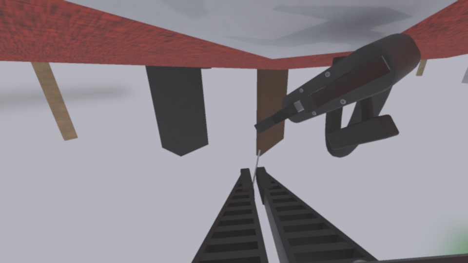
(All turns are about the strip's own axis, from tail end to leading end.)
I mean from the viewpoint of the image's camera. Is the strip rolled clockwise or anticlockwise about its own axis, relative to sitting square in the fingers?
Clockwise
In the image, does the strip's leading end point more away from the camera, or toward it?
Away
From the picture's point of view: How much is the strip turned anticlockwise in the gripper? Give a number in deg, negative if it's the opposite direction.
-8.0
